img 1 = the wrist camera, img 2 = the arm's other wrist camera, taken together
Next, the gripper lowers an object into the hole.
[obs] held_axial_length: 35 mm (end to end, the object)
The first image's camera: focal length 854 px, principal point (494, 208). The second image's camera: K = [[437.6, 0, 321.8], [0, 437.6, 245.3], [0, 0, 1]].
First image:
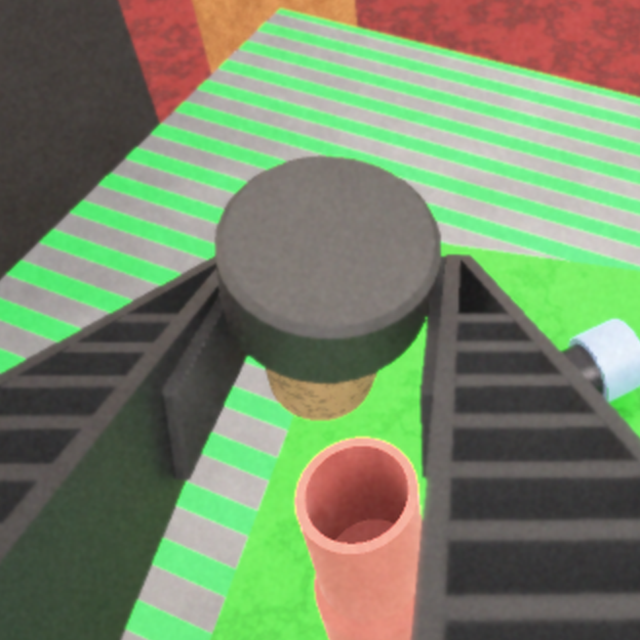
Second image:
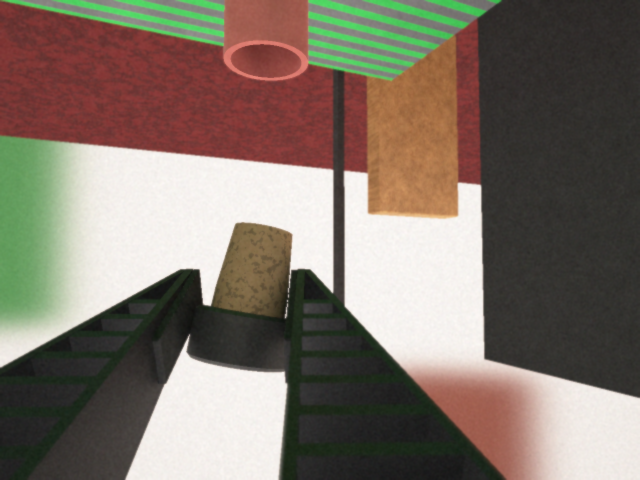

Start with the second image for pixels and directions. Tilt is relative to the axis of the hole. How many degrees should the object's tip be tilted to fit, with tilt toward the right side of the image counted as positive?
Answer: -10°

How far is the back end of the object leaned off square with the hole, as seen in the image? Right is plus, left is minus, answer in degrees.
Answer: -10°

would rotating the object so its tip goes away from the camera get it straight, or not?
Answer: no

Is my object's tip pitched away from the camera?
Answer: Yes.

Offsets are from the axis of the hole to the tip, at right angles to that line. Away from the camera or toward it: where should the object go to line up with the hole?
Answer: Away from it

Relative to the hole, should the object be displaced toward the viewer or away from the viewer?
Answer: Away from the viewer

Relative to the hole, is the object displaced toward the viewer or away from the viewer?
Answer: Toward the viewer
